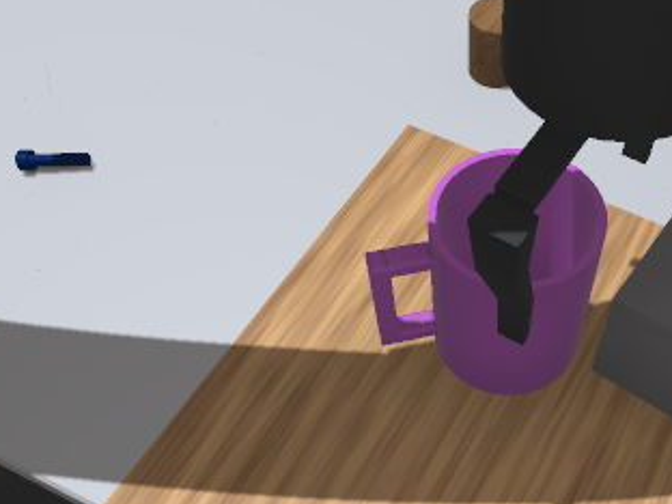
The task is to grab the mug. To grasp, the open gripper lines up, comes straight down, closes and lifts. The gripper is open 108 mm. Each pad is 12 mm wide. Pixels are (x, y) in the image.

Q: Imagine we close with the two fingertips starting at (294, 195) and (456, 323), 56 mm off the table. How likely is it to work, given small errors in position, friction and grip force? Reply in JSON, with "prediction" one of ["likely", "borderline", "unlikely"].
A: {"prediction": "unlikely"}
